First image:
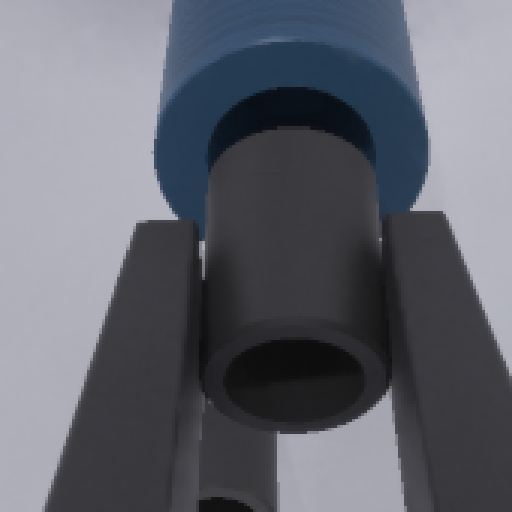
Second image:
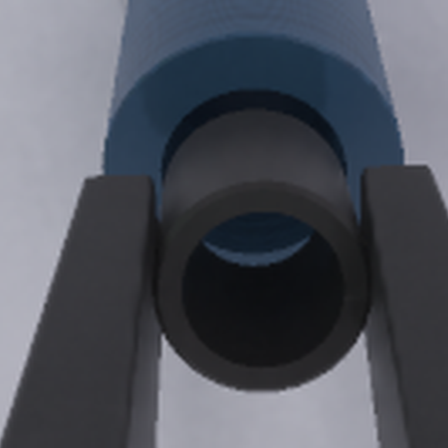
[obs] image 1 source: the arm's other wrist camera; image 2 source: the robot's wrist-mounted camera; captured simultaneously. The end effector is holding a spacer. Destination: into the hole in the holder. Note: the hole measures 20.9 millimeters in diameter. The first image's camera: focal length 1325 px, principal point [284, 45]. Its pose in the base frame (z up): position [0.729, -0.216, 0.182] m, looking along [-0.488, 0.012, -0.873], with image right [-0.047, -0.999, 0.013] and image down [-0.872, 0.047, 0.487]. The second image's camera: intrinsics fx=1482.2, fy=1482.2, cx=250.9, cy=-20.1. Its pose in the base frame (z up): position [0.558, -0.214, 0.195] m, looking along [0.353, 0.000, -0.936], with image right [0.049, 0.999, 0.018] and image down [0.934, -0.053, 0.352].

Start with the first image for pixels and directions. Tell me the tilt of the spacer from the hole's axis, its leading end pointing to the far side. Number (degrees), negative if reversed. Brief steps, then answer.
If it were straight, the spacer would be seen about 35° from end-on
It's seen about 47° from end-on
Its back end leans 47 - 35 = 12° to the far side, so its leading end points to the near side
=> -12
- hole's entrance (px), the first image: [291, 159]
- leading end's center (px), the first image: [292, 188]
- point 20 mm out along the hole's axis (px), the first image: [294, 262]
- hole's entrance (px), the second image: [253, 173]
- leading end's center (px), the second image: [254, 200]
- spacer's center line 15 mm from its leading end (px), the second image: [259, 245]
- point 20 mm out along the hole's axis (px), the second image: [257, 268]
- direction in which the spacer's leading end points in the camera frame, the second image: [-0.03, -0.15, 0.99]
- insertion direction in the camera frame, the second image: [-0.02, -0.35, 0.94]
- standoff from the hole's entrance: 6.1 mm
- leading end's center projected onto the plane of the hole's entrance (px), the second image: [253, 173]
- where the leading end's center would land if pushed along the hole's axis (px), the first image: [291, 159]
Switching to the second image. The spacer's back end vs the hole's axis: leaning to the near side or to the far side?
near side
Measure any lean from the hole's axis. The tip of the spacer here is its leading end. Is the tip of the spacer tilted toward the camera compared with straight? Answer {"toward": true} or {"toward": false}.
{"toward": false}
